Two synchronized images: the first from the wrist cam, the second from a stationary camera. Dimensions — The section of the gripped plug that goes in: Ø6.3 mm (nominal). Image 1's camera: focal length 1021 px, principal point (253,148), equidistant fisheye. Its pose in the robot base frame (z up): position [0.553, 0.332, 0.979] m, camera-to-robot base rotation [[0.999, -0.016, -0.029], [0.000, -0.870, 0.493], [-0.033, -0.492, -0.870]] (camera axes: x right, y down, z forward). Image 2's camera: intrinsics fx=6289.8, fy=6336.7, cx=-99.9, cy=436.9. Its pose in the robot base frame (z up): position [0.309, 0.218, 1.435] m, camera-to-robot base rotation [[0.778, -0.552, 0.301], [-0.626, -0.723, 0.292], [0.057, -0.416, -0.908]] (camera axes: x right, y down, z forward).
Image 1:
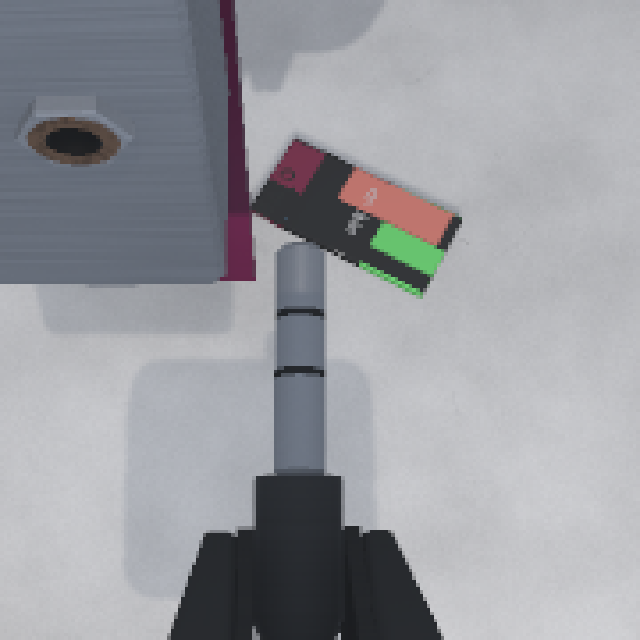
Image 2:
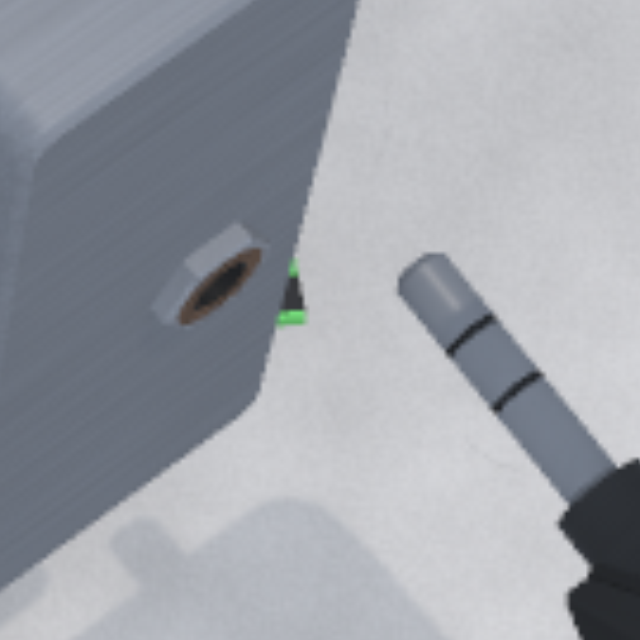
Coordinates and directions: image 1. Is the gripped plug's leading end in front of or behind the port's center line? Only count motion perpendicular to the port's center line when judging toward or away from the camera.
Behind
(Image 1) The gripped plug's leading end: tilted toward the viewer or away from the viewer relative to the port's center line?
Toward
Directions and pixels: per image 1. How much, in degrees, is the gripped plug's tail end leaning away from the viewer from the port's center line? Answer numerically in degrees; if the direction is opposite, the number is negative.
+5
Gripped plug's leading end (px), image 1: (300,246)
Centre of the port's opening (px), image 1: (73,142)
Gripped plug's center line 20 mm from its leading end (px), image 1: (300,399)
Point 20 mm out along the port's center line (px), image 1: (59,306)
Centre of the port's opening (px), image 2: (219,286)
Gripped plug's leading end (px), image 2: (415,266)
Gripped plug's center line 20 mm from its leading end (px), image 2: (536,416)
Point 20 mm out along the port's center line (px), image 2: (351,433)
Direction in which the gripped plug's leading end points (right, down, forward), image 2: [-0.60, -0.77, 0.22]
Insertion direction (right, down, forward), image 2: [-0.63, -0.72, 0.29]
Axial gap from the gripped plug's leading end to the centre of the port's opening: 3.8 mm
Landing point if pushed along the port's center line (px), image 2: (391,239)
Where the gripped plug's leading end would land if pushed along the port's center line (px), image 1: (300,220)
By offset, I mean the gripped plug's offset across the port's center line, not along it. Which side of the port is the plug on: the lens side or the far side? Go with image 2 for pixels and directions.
the far side
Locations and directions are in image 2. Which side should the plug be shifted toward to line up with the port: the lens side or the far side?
the lens side
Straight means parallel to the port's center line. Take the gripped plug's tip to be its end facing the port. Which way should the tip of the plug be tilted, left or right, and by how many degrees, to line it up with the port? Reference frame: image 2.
Left, 3 degrees
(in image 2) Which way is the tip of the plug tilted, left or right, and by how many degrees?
Right, 3 degrees
